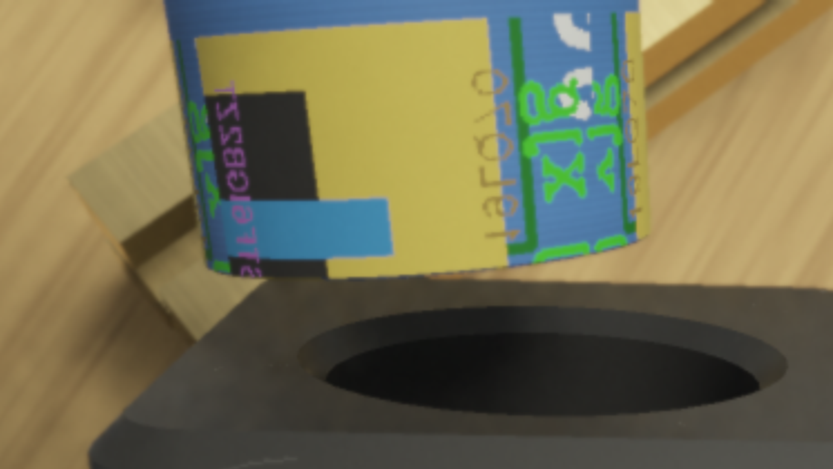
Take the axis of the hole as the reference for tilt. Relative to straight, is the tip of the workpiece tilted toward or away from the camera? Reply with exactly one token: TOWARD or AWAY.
TOWARD
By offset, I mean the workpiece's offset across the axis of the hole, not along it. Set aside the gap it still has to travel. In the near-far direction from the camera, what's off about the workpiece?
It's too near the camera.
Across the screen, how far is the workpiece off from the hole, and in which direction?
8.6 mm to the left
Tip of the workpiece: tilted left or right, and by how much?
Right by 5°
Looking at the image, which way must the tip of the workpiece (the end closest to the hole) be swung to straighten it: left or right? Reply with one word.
left
